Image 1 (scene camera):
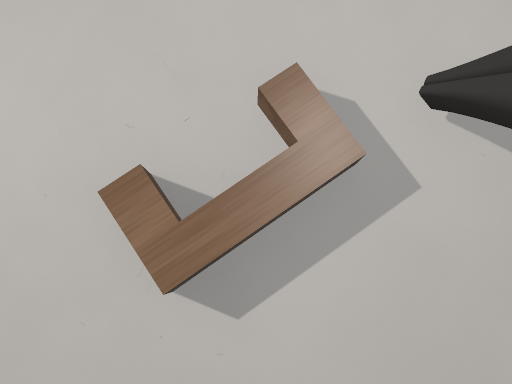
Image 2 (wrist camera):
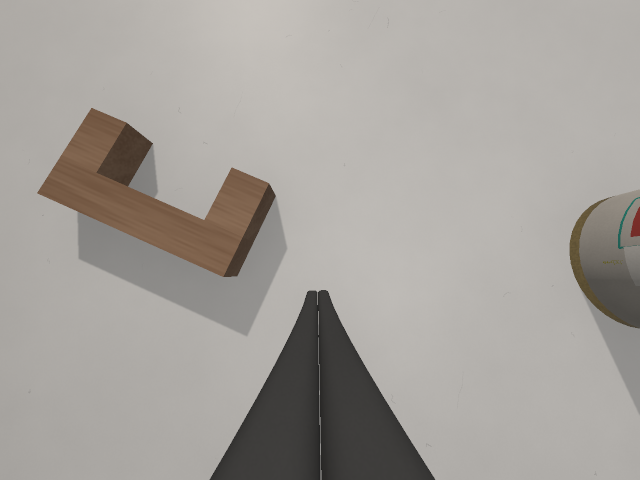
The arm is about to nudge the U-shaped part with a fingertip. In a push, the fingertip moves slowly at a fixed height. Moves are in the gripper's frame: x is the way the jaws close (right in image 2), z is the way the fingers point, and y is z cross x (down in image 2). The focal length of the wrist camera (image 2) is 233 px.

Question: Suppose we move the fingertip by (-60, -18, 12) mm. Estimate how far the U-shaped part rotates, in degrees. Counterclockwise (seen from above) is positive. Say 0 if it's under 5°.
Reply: -8

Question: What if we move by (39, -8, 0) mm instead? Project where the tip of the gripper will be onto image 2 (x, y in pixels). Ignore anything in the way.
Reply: (398, 285)

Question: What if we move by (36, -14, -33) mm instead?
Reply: (423, 328)

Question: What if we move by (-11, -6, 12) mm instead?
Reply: (296, 276)
